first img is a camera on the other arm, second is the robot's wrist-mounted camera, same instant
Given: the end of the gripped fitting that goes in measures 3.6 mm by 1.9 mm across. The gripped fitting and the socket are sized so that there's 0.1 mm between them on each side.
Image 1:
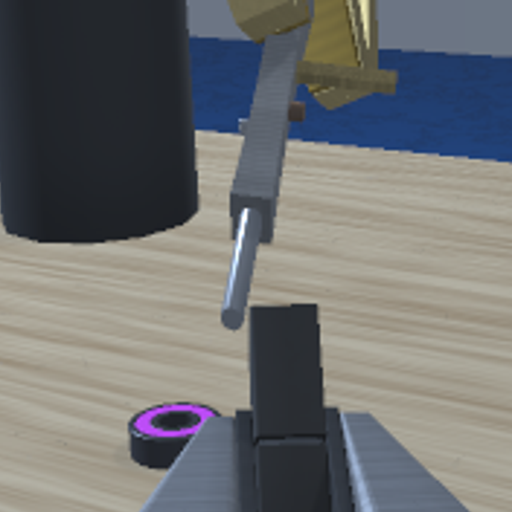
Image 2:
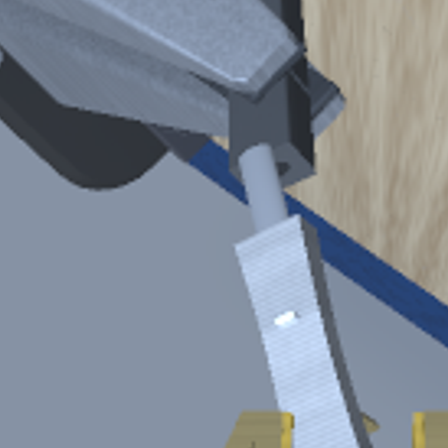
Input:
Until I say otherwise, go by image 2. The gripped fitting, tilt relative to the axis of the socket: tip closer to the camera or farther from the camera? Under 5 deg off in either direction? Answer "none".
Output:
closer

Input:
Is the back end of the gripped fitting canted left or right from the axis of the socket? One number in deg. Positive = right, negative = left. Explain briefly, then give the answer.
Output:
Tip at (254, 152)
30 mm back along its center line: (323, 427)
If it were straight, that would be at (266, 411)
The difference has a component of 57.0 px right
At about 11.94 px/mm, that's 57.0 / 11.94 = 4.8 mm
Its back end leans asin(4.8 / 30) = 9° that way, so its tip points left
=> 9

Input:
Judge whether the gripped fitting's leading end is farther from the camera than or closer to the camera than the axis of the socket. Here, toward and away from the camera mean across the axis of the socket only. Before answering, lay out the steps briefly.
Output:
Image 2: tip at (254, 152), socket at (273, 171)
Image 1: tip at (231, 319), socket at (282, 325)
Let g be the gap along the axis, d the offset away from image 2's camera, and s the offset to the right in image 2
s ≈ -1.7 mm
In image 2 it looks -1.9 mm out along the axis: 0.73 g + 0.69 d + 0.01 s = -1.9
In image 1 it looks -4.1 mm across the axis (right is positive): 0.89 d + 0.46 s = -4.1
Solving: g = 0.9 mm, d = -3.7 mm
=> closer

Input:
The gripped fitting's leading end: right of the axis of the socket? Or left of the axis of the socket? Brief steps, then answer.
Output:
Tip at (254, 152), socket at (273, 171)
Gap along the axis ≈ 0.9 mm
Pushed straight in, it lands at (254, 146)
Its miss has a component of 17.5 px left
Scale that way ≈ 10.11 px/mm
Offset = 17.5 / 10.11 = 1.7 mm
=> left

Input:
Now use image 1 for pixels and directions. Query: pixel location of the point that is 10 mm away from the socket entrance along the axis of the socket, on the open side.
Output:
(276, 219)

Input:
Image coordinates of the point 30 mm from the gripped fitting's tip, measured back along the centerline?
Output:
(284, 46)

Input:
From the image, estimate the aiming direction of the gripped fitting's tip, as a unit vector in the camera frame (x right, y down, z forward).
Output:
[-0.15, 0.78, -0.61]

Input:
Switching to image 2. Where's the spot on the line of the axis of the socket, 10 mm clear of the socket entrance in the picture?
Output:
(277, 247)

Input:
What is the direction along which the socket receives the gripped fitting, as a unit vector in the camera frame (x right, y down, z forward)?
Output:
[-0.08, -0.70, 0.71]

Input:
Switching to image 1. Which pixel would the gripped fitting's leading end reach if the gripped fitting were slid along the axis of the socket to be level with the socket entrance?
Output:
(232, 329)

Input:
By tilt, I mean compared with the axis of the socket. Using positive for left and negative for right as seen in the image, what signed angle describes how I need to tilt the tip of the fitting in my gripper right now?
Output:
-11°

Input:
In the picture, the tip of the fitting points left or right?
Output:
left
